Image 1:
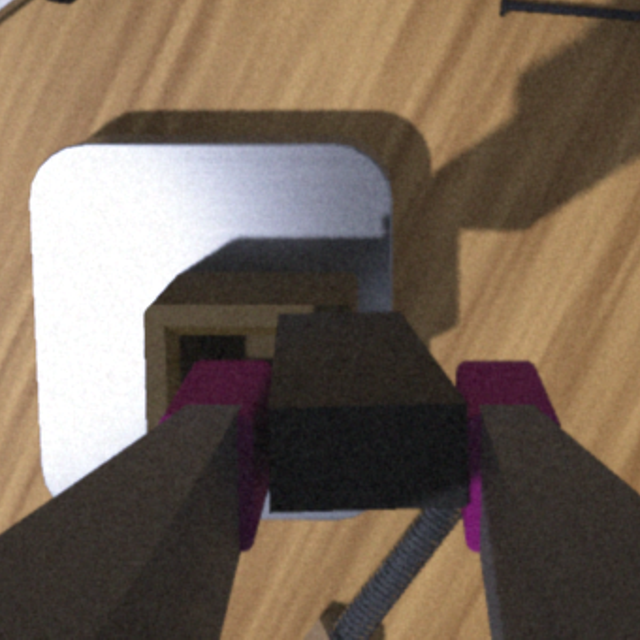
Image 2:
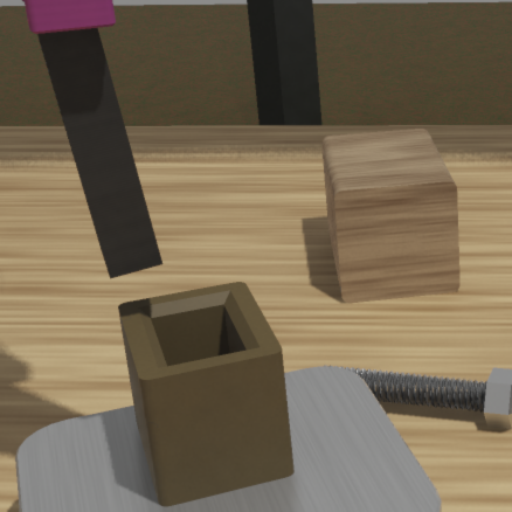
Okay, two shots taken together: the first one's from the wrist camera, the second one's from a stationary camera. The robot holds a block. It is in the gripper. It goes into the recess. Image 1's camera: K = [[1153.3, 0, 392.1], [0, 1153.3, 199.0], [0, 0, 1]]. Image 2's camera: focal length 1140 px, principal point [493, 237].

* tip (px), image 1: [339, 344]
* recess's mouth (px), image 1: [249, 381]
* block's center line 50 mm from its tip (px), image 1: [356, 410]
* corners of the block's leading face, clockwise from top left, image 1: [278, 313], [400, 311], [400, 375], [278, 378]
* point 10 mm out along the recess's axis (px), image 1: [241, 399]
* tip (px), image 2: [131, 257]
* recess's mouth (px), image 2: [196, 326]
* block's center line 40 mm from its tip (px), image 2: [76, 65]
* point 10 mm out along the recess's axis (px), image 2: [190, 280]
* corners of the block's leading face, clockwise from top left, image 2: [101, 251], [150, 238], [163, 264], [110, 279]
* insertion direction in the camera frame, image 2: [0.02, 0.92, 0.39]
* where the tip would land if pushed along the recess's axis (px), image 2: [138, 303]
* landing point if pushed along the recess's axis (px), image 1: [342, 328]

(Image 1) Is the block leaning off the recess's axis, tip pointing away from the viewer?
yes

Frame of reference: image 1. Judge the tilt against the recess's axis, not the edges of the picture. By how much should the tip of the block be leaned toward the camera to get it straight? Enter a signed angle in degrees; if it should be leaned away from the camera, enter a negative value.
8°

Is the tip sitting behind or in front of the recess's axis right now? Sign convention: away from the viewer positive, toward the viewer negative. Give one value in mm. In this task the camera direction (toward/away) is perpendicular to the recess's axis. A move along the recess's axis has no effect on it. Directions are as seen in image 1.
-13.4

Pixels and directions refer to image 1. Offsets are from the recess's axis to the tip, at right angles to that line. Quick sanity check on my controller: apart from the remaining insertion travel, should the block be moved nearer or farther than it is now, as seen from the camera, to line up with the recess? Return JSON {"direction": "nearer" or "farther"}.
{"direction": "farther"}

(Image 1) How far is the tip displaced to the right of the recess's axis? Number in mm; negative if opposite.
12.4

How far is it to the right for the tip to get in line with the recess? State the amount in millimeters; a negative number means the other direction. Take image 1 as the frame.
-12.4

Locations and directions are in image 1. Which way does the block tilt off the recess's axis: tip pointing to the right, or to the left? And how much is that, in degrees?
left, 3°

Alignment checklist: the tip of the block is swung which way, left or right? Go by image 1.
left
